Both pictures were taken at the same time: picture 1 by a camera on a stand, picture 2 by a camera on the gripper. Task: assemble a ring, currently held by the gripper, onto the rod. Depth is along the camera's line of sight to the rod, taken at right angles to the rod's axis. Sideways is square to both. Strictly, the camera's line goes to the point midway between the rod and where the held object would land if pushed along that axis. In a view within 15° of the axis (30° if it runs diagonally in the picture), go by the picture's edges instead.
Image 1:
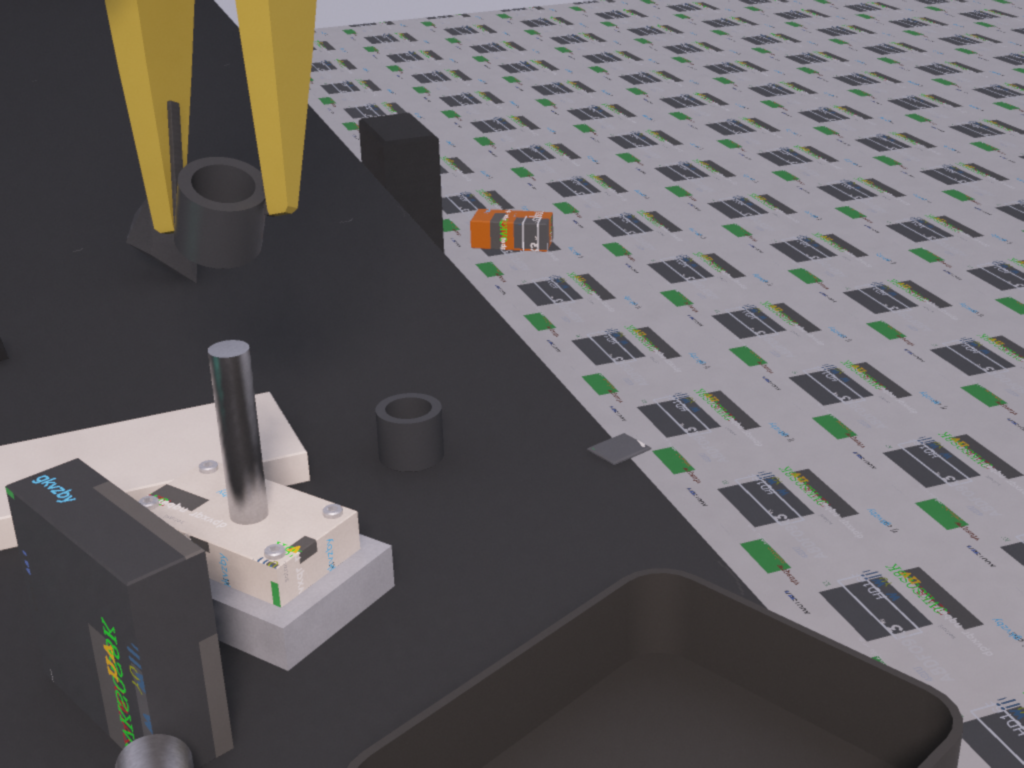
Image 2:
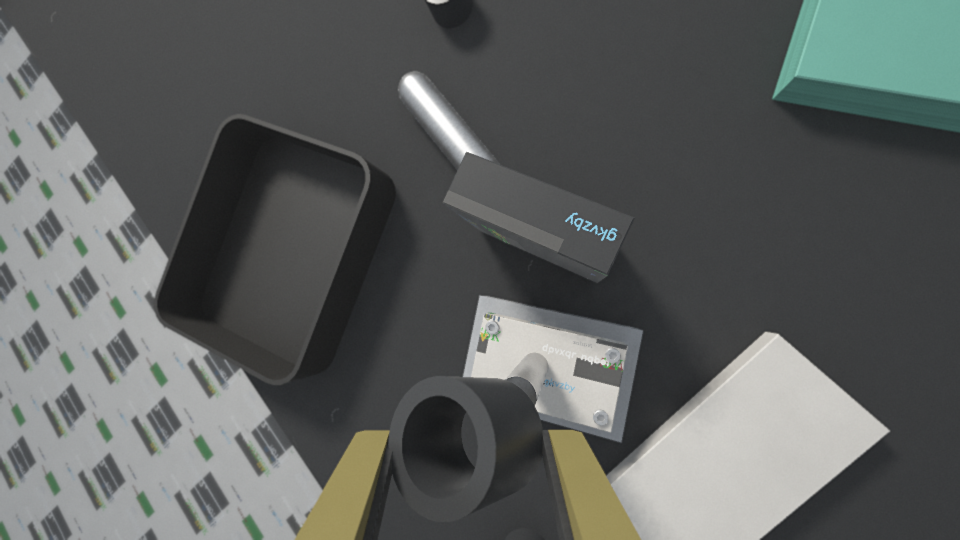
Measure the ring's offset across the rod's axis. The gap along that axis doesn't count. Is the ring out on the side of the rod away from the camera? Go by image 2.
Yes
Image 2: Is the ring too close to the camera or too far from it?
Too far
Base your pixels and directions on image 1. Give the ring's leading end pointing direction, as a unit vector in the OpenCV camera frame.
[-0.21, 0.71, 0.67]
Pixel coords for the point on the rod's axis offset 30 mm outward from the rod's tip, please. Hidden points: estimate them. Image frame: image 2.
[499, 425]
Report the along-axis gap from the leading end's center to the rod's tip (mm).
34.4
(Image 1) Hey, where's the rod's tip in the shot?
[228, 348]
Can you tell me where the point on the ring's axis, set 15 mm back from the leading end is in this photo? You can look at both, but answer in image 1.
[221, 200]
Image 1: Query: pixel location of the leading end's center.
[218, 241]
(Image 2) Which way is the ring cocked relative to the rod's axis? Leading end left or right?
Right
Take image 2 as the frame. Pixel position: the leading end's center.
[493, 434]
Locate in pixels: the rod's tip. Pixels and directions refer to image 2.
[516, 396]
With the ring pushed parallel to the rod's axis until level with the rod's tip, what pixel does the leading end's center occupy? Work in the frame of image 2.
[514, 398]
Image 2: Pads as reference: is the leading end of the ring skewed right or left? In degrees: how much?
33.2 degrees right
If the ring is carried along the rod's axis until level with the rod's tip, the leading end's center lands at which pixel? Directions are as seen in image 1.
[231, 348]
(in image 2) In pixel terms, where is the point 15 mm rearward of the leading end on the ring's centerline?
[455, 441]
